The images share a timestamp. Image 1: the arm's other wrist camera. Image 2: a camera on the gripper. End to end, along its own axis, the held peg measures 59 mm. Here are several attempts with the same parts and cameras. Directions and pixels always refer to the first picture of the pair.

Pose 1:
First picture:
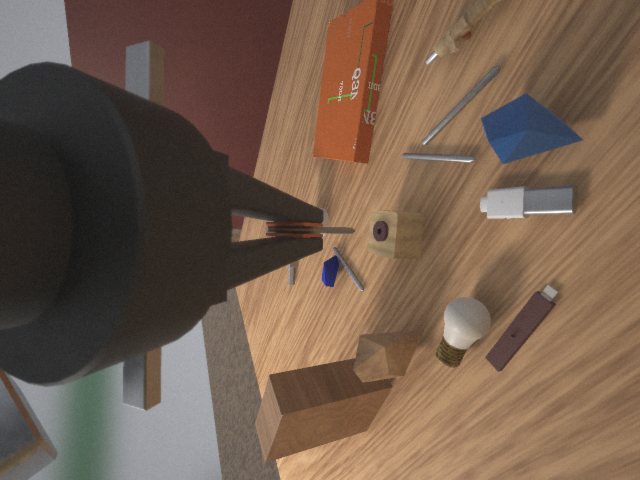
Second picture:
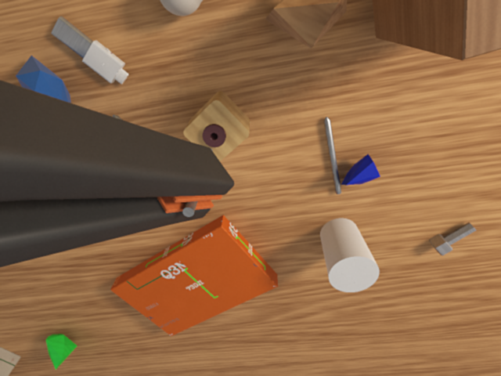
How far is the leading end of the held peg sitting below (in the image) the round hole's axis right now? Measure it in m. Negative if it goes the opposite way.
0.000
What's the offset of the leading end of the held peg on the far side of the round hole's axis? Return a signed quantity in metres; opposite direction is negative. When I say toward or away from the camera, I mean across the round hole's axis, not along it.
0.000
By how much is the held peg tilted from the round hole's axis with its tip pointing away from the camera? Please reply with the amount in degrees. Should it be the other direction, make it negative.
0
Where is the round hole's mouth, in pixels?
(379, 231)
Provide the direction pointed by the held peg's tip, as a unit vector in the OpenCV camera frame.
[0.89, 0.01, 0.46]
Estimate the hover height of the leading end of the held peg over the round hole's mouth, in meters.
0.019 m

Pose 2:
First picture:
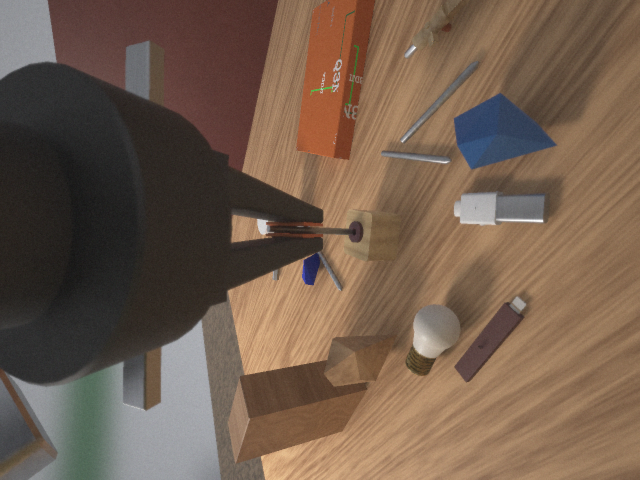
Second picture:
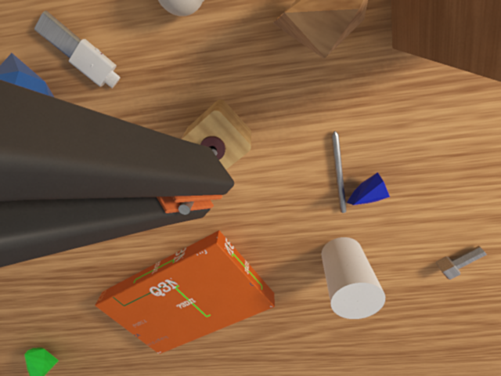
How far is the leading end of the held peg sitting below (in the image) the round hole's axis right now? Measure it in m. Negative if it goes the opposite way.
0.000
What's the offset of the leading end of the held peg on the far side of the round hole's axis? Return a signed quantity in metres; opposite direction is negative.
0.001
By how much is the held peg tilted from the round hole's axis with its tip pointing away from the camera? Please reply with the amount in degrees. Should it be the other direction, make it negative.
4
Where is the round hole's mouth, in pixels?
(354, 231)
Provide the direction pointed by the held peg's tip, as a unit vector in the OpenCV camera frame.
[0.85, 0.03, 0.52]
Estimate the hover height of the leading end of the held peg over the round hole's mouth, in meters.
0.000 m

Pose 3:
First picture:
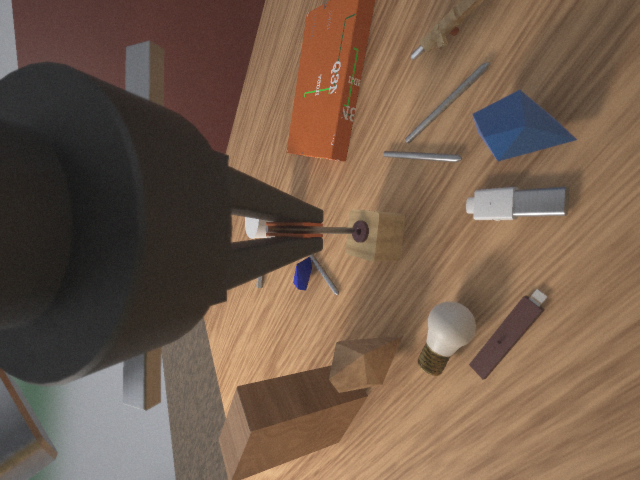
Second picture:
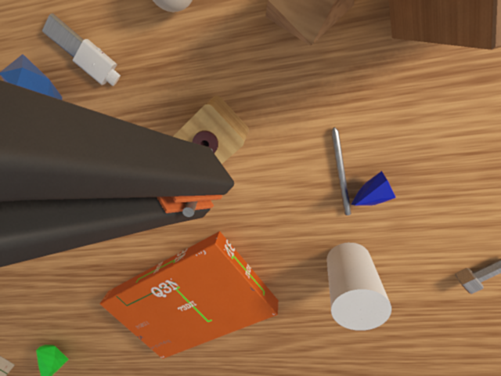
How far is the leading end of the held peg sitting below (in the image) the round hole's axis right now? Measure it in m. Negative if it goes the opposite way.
0.000
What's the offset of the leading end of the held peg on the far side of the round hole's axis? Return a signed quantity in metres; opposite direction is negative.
0.004
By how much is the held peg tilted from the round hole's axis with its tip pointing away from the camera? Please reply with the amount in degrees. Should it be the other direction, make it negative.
-6
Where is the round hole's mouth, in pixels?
(358, 231)
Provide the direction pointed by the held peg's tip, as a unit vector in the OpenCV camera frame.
[0.89, 0.01, 0.46]
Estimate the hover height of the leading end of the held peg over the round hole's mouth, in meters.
0.000 m
